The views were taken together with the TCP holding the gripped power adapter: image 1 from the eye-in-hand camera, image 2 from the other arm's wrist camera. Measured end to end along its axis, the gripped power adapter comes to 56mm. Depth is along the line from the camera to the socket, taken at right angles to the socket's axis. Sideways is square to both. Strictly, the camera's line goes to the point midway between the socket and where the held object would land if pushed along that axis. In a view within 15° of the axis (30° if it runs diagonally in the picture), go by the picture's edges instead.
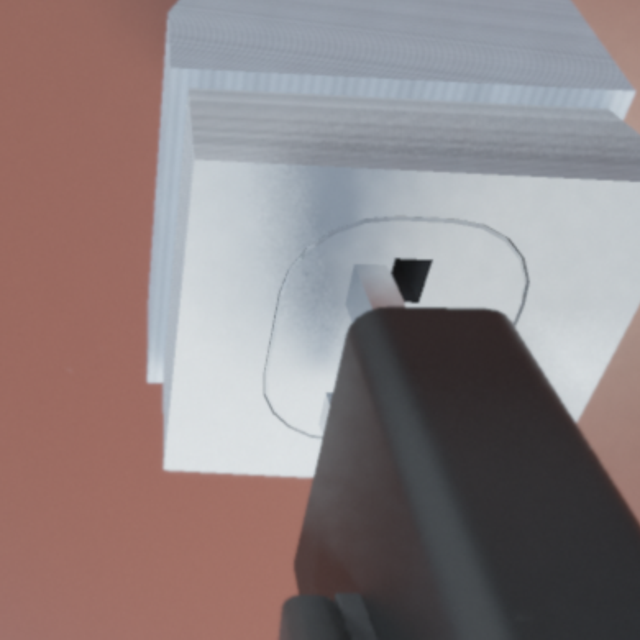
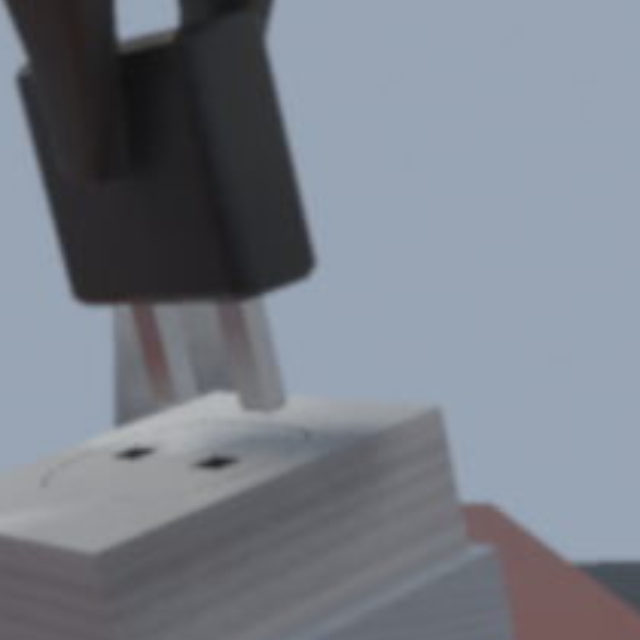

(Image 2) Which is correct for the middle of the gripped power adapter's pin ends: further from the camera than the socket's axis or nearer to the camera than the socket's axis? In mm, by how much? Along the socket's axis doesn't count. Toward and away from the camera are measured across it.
Further, 1 mm
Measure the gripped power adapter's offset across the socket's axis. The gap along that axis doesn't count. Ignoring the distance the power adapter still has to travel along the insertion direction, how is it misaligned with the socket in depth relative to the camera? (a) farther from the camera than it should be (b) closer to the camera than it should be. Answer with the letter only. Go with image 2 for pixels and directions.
a
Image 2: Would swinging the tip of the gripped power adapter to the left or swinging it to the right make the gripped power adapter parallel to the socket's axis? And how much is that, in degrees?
Left, 1°
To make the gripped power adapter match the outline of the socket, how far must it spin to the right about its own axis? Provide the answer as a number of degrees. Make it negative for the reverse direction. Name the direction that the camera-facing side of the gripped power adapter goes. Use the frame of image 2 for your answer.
-1
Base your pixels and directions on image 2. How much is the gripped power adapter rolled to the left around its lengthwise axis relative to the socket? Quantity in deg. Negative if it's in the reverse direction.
-1
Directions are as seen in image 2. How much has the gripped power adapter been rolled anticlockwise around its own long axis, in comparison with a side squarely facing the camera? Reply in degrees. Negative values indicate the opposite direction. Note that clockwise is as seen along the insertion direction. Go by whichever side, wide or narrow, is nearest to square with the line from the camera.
35
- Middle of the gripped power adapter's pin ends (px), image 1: (349, 347)
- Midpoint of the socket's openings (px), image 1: (388, 342)
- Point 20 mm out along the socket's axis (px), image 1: (430, 451)
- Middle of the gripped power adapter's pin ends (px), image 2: (219, 405)
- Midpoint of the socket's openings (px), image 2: (174, 457)
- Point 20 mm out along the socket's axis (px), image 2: (144, 331)
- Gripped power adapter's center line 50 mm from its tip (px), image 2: (139, 81)
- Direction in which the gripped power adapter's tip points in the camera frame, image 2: [0.22, 0.95, 0.21]
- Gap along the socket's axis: 6 mm
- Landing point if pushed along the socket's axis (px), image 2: (228, 443)
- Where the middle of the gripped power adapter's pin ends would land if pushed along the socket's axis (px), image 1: (340, 319)
